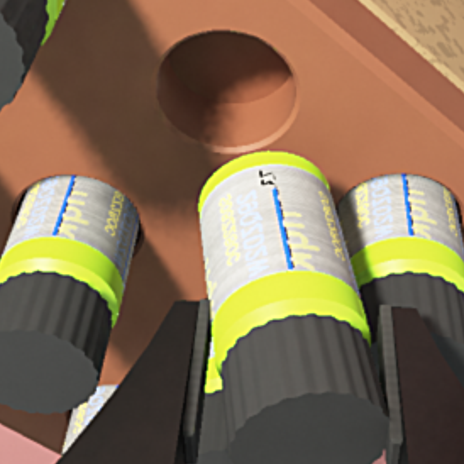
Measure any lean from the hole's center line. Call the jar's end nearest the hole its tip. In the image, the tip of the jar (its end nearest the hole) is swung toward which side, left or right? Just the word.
left

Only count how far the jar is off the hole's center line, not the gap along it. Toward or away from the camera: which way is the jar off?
Away from the camera

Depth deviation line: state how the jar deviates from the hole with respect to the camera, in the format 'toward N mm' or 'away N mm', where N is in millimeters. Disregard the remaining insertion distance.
away 13 mm

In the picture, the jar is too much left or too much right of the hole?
Too much right

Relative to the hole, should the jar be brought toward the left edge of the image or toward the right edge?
It should be brought toward the left edge.
